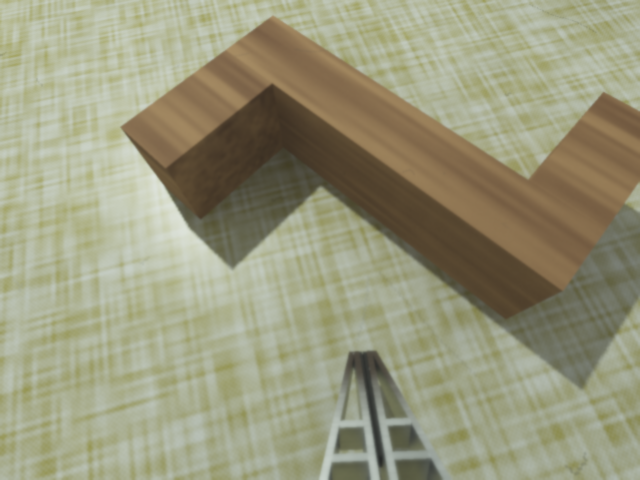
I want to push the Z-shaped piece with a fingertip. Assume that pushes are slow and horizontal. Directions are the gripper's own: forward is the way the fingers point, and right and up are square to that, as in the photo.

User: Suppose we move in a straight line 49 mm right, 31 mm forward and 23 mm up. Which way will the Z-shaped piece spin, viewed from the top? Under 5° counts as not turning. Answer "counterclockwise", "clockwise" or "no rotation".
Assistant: counterclockwise

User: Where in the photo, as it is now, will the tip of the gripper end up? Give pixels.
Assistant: [509, 223]

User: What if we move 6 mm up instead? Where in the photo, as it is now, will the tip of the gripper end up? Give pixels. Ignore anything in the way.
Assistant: [362, 340]
